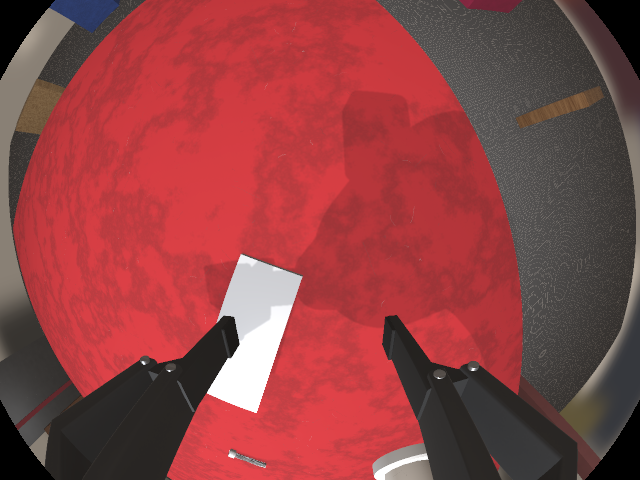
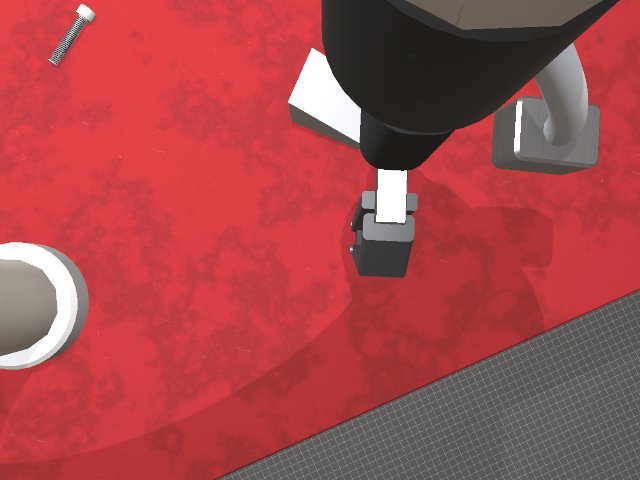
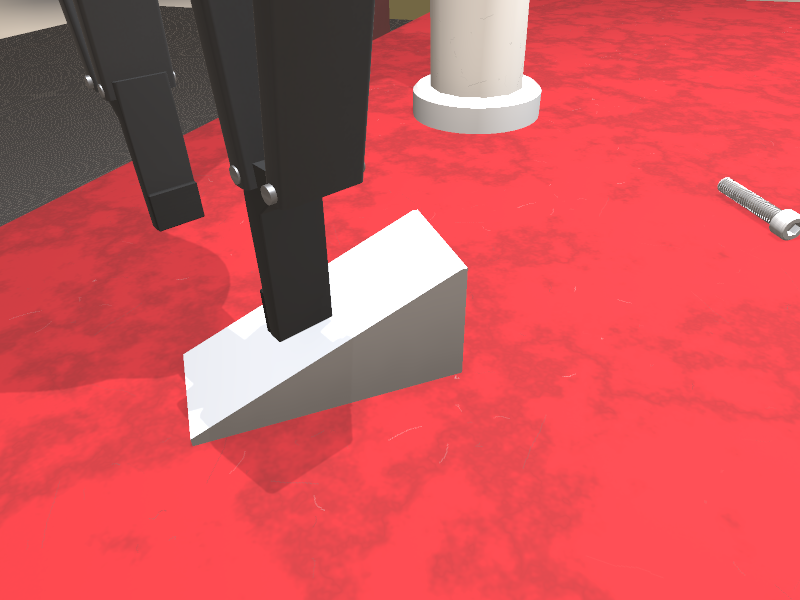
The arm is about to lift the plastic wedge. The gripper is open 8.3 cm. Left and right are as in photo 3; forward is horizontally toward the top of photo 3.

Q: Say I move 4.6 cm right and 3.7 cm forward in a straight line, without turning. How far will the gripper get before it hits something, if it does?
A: About 0.4 cm
